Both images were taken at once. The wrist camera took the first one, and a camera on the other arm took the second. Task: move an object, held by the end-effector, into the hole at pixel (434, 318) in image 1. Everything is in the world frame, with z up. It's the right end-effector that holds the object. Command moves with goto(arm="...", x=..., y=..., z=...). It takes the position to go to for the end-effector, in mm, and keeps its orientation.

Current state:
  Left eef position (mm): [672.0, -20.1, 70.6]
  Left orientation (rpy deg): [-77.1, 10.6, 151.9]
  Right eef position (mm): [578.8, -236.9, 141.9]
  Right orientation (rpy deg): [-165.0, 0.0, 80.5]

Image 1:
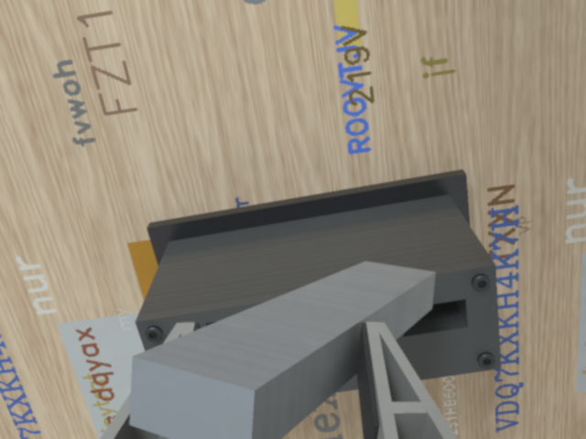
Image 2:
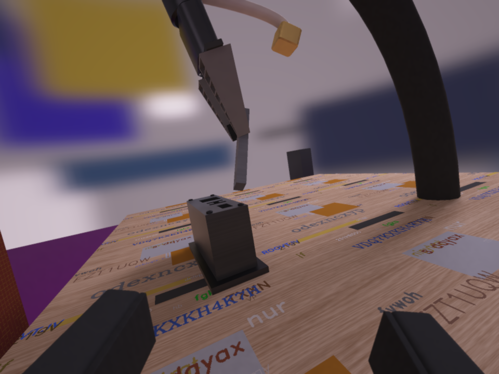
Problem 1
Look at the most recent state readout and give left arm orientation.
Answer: [-77.1, 10.6, 151.9]
